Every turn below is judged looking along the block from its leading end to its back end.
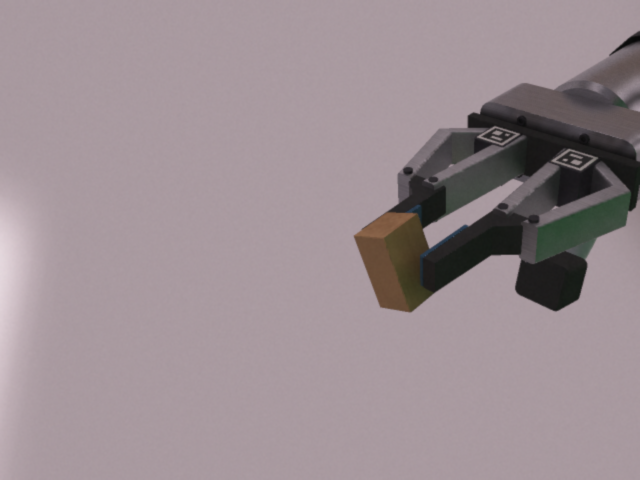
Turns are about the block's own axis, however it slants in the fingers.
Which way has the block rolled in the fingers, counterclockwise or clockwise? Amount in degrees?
Counterclockwise, 20°
